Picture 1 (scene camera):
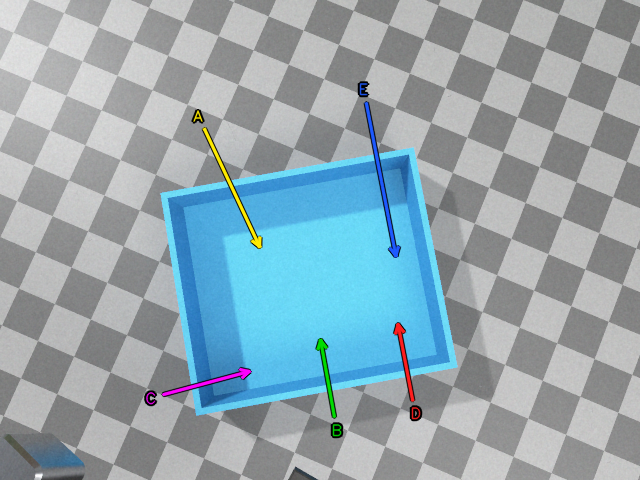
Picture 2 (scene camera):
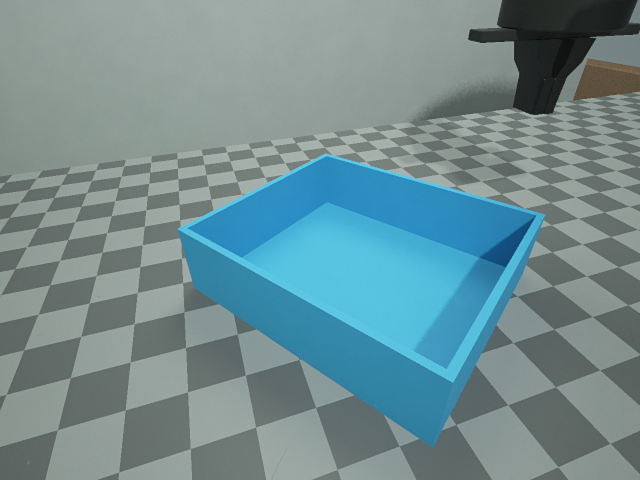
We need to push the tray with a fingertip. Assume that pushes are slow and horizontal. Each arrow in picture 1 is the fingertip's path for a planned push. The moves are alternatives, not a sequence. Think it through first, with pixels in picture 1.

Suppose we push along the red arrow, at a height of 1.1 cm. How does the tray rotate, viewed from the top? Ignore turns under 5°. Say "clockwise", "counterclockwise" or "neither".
Center of mass: (308, 279)
Path: (412, 400) to (398, 324)
Looking along the push, its line passes 5.5 cm right of the center of mass.
Pushing on the right turns it counterclockwise.
Answer: counterclockwise

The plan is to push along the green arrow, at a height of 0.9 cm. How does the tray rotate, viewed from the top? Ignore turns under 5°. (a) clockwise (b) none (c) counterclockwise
Center of mass: (308, 279)
Path: (334, 416) to (320, 340)
Looking along the push, its line passes 0.1 cm right of the center of mass.
That leaves almost no lever to turn it.
Answer: b
